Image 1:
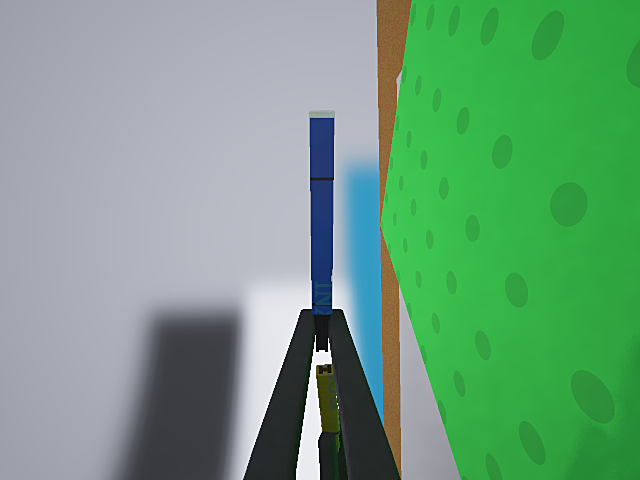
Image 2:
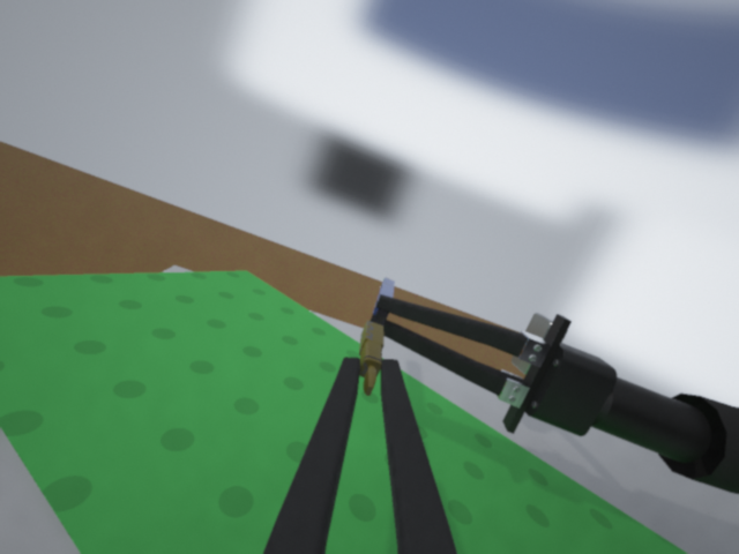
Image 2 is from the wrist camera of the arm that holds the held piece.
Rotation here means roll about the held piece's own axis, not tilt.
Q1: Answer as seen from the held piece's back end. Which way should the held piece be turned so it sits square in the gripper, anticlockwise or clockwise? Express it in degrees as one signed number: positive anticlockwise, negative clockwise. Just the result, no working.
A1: 19
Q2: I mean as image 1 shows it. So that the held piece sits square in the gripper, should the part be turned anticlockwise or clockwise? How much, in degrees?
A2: Clockwise, 19 degrees
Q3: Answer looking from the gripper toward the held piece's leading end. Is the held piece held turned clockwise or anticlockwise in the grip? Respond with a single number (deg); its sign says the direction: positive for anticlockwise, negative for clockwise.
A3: -19
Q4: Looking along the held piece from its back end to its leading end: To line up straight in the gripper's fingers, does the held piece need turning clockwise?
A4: No
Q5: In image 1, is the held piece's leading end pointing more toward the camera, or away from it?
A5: Toward
